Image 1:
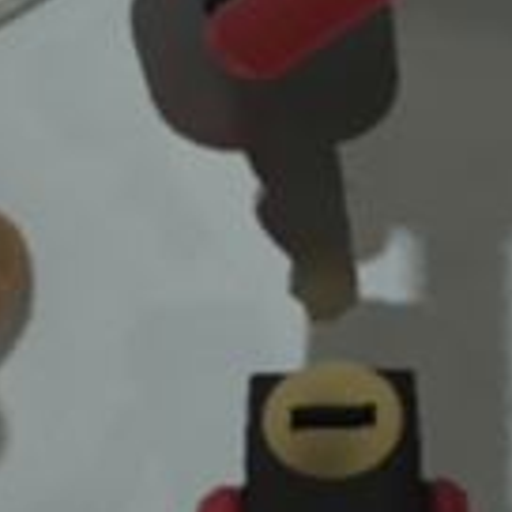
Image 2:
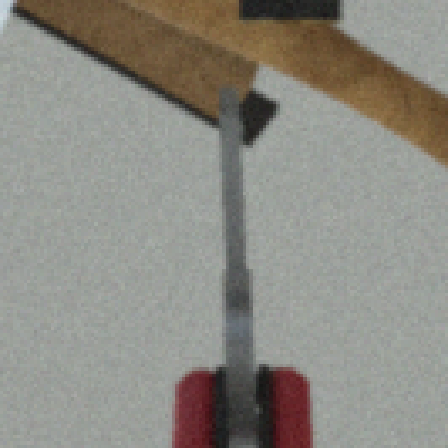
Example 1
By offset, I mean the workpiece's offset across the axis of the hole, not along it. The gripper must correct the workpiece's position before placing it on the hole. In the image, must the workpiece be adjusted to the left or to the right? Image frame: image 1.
To the right
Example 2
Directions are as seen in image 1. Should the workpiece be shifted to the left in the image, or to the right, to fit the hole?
It should be shifted to the right.
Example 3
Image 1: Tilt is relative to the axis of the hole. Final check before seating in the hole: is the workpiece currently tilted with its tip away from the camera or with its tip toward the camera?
It is tilted with its tip 2° away from the camera.
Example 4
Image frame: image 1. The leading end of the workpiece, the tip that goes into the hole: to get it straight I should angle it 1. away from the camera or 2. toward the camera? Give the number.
2
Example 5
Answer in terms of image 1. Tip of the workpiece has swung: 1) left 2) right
2
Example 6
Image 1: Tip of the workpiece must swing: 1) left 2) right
1
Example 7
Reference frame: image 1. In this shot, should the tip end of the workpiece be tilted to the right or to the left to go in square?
It should be tilted to the left.
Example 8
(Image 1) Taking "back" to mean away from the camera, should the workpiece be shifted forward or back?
forward
